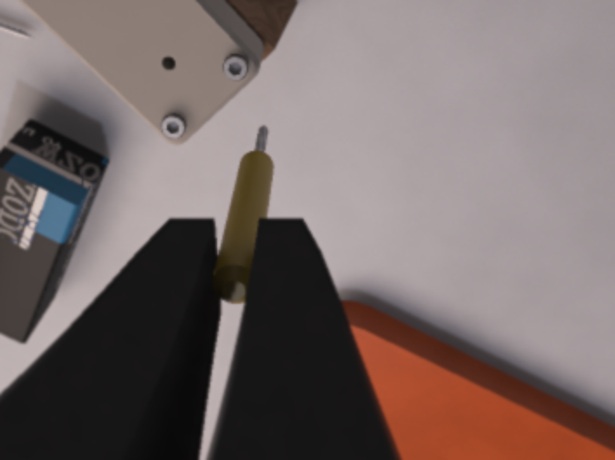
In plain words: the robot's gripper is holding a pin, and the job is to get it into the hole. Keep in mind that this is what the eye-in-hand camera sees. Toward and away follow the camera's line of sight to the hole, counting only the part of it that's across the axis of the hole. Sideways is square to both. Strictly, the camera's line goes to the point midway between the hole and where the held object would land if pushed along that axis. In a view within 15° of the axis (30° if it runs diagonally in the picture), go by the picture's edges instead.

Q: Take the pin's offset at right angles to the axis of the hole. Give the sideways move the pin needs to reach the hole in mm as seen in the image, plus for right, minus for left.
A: -24.7 mm
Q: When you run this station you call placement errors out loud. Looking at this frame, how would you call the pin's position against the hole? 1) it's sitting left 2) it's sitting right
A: 2
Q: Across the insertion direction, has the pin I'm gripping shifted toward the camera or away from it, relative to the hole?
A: It has shifted toward the camera.
